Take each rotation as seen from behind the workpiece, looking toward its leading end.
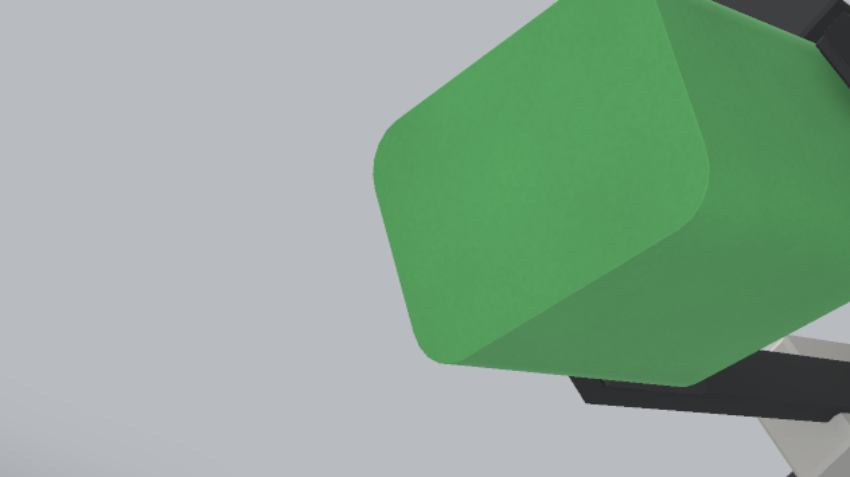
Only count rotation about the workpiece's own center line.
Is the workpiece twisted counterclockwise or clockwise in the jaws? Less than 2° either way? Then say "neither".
counterclockwise
